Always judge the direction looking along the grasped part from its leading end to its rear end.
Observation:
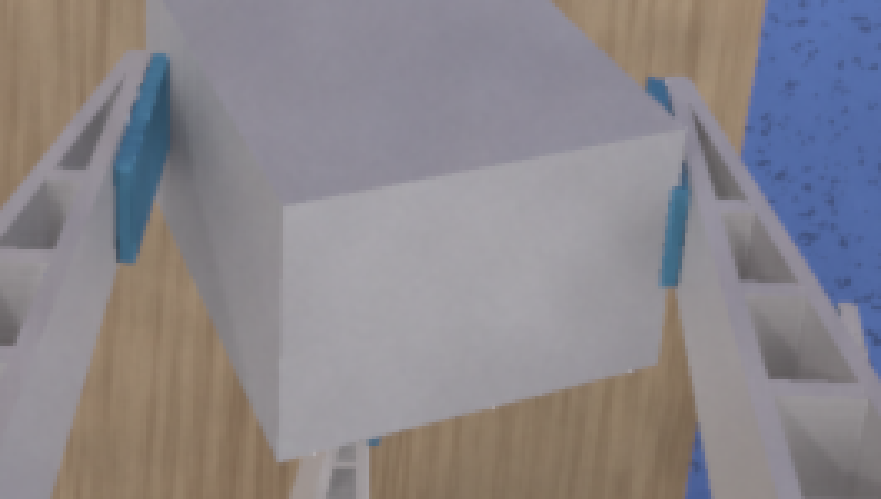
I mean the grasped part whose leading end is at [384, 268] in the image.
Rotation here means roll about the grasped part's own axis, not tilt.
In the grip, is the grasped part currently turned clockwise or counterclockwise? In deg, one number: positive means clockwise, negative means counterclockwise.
24
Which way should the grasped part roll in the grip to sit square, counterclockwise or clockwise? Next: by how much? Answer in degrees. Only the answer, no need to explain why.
counterclockwise, 24°
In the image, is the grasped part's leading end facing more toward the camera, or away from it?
away
